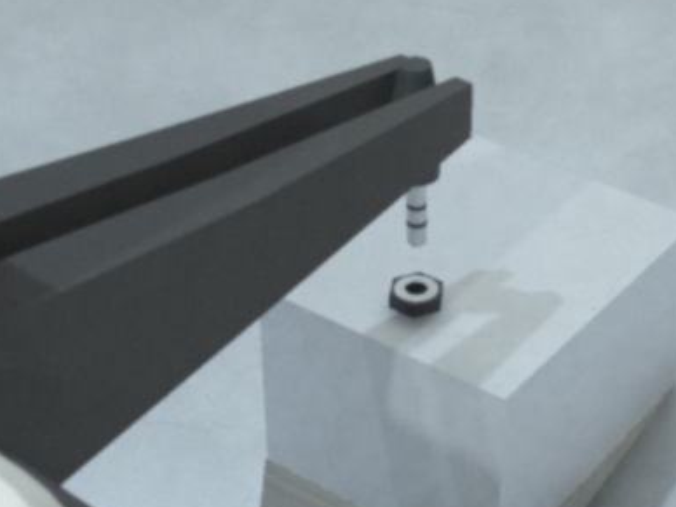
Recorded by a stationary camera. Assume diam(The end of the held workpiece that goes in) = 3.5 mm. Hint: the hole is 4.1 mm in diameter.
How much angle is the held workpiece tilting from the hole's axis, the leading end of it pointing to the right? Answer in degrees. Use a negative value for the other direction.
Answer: 0.9
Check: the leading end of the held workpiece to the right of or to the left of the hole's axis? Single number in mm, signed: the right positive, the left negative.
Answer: 0.0
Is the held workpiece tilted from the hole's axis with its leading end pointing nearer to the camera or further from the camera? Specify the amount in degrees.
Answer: further, 1.3 degrees
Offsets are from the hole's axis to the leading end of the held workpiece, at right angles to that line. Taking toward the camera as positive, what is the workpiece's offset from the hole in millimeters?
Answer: 0.9 mm
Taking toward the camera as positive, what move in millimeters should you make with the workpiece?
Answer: -0.9 mm
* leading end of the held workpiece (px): [416, 243]
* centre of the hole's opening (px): [416, 288]
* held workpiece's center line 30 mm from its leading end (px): [415, 89]
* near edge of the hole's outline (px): [416, 295]
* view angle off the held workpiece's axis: 54.6 degrees
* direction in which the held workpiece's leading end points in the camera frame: [-0.06, 0.83, 0.56]
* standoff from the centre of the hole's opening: 10.0 mm
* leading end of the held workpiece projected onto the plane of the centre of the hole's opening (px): [416, 291]
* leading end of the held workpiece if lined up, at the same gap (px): [416, 240]
